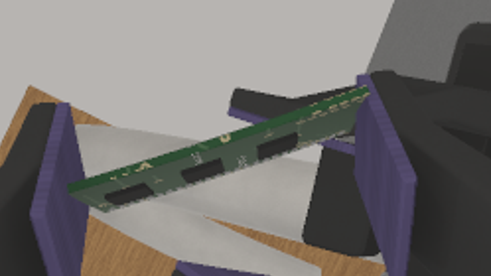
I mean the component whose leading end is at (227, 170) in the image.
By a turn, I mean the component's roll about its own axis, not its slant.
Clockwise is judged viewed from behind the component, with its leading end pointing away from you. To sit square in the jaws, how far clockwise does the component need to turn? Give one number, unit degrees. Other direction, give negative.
+13

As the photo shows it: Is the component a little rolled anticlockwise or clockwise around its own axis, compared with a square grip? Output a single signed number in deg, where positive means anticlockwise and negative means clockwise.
+13

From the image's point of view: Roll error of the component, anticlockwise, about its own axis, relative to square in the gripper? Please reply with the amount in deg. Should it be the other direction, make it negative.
+13
